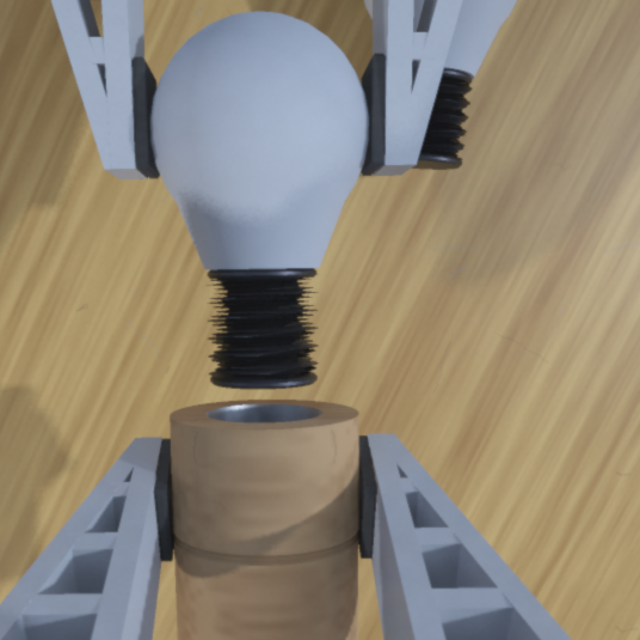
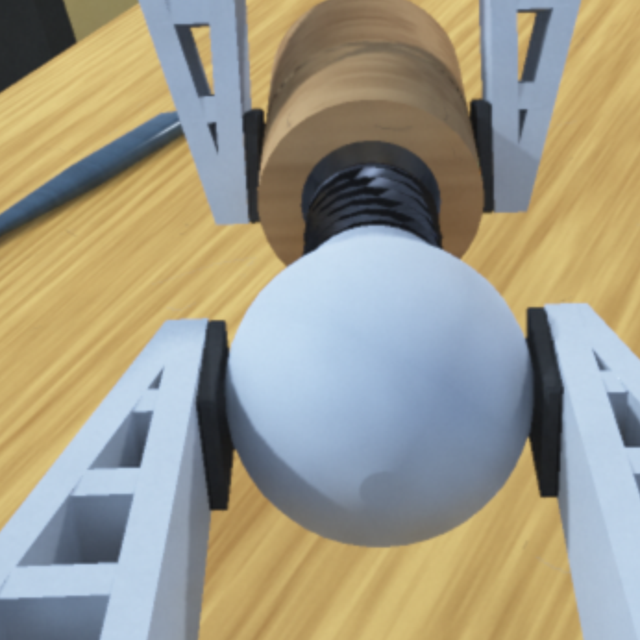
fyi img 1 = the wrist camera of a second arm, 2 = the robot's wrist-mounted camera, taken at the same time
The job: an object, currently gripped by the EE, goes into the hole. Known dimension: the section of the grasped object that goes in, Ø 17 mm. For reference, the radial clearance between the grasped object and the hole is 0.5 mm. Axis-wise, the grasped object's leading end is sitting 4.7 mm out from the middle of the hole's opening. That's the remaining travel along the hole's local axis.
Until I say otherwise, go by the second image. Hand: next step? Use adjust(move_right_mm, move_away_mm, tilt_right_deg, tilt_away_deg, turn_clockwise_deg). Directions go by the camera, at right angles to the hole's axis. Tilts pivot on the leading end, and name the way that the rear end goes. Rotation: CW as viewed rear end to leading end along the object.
adjust(0.0, 0.4, 0, 0, 0)
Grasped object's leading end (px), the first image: (263, 382)
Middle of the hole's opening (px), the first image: (264, 412)
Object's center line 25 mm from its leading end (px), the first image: (261, 213)
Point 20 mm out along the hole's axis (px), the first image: (262, 280)
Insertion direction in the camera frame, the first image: [0.01, 0.98, 0.18]
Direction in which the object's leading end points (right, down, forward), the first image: [0.02, 0.98, 0.18]
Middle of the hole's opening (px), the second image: (370, 204)
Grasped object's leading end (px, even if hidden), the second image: (371, 219)
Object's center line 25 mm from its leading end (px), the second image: (376, 329)
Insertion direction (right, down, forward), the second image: [-0.01, -0.53, 0.85]
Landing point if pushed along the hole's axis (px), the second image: (370, 201)
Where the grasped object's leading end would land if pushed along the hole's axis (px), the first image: (264, 413)
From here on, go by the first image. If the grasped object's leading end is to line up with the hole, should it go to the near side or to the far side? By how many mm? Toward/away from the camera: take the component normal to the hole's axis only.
Far side, 0.4 mm
